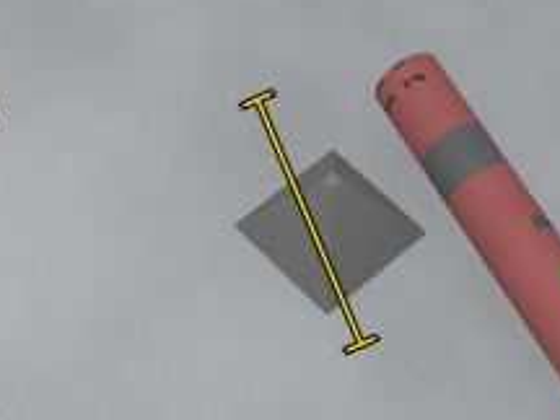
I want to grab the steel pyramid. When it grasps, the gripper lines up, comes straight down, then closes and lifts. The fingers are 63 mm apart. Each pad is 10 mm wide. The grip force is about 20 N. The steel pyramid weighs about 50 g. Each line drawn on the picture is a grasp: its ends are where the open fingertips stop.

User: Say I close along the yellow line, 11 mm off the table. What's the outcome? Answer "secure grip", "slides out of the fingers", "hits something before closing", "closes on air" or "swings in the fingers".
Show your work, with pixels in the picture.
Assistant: Open fingertips: (257, 99) and (361, 344)
Way in: clear.
The fingers overlap it by 9 mm from their tips.
They meet a corner or a slope.
That's too steep for friction to hold.
Answer: slides out of the fingers
